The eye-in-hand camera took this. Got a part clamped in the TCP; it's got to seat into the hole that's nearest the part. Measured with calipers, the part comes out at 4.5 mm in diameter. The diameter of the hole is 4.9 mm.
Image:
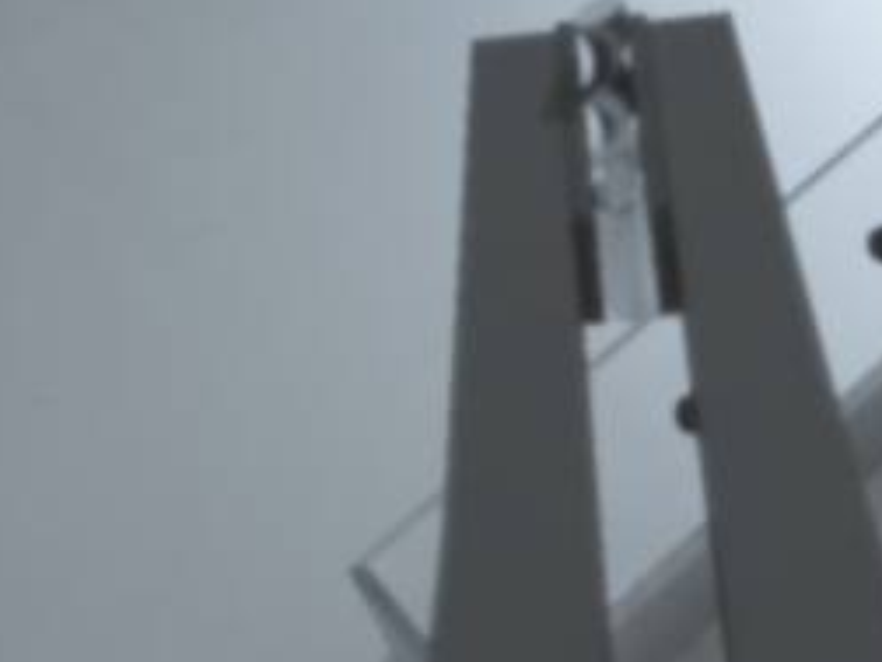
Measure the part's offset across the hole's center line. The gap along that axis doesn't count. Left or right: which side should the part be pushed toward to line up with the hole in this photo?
right
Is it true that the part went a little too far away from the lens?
Yes
